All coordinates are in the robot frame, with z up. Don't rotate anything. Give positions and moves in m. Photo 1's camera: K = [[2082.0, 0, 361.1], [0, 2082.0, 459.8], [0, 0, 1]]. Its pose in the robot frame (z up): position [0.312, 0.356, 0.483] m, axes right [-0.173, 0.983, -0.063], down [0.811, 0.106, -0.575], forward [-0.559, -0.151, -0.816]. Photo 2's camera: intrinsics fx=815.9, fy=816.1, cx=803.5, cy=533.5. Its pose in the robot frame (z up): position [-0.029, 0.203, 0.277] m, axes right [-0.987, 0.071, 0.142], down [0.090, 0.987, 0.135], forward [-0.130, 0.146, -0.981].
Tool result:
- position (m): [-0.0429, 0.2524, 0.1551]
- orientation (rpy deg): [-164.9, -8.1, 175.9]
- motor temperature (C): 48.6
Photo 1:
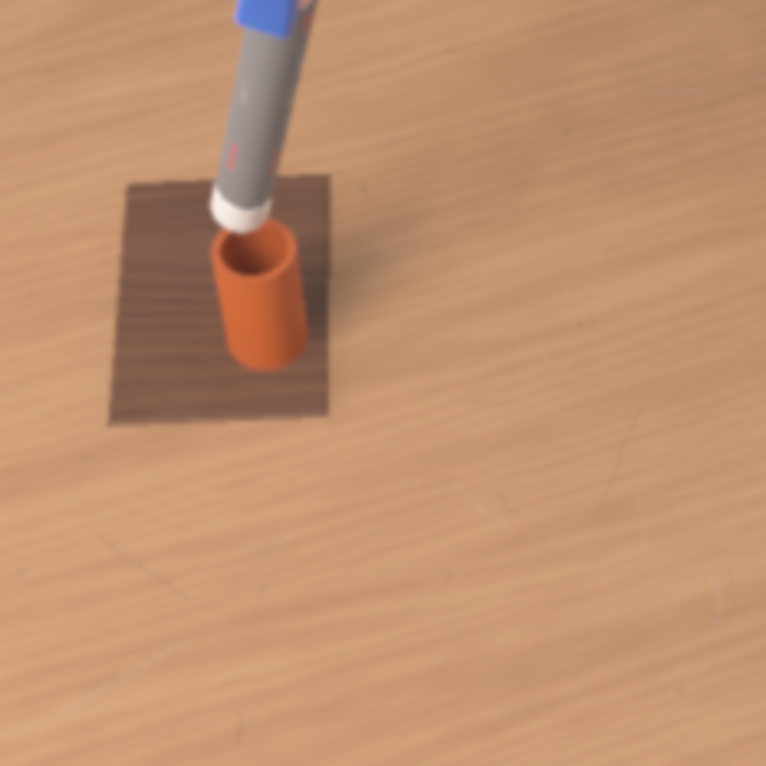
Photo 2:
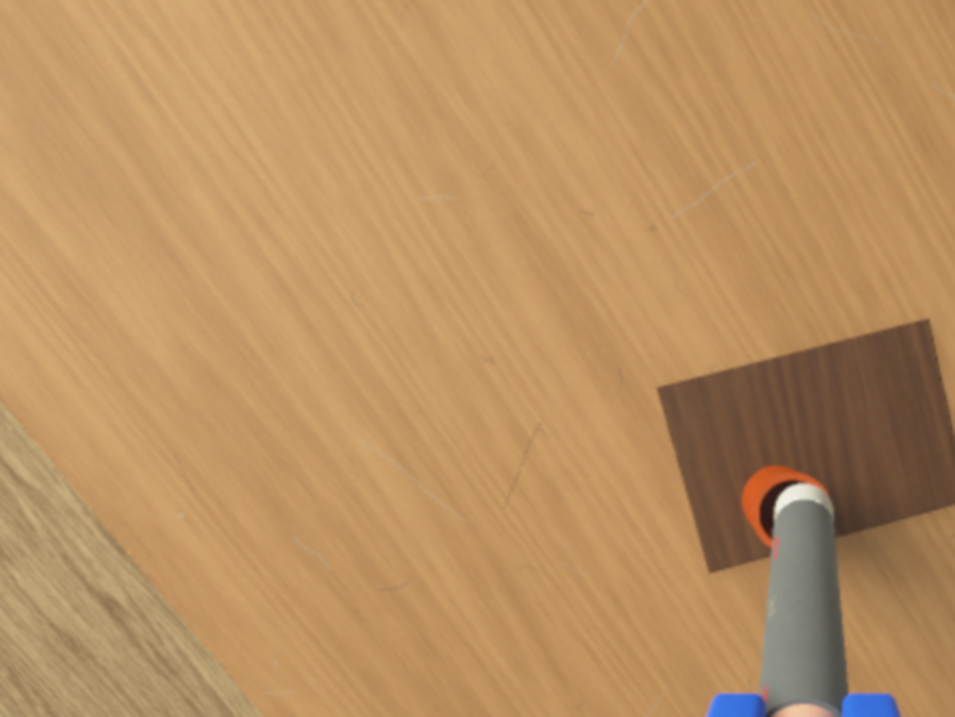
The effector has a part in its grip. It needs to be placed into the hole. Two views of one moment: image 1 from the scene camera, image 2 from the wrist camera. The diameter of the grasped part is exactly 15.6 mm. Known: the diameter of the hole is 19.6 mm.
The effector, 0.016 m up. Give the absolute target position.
[-0.0429, 0.2524, 0.1711]
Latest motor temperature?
48.6 C
